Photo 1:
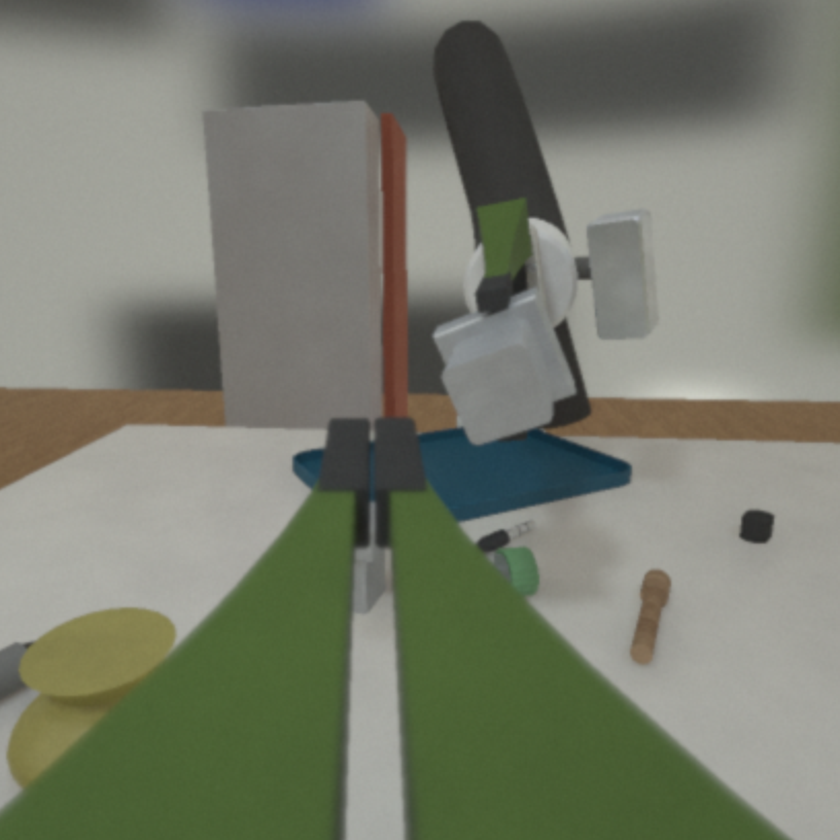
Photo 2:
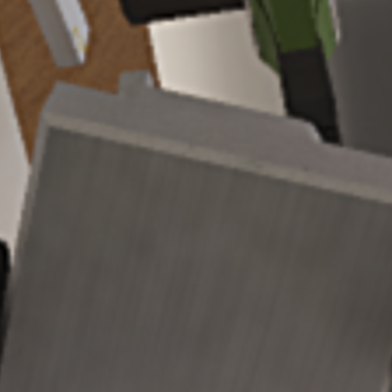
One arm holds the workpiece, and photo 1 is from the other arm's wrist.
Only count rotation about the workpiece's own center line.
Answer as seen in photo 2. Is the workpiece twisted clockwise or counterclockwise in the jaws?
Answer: clockwise
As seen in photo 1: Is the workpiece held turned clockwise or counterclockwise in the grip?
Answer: counterclockwise
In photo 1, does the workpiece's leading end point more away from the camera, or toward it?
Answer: toward
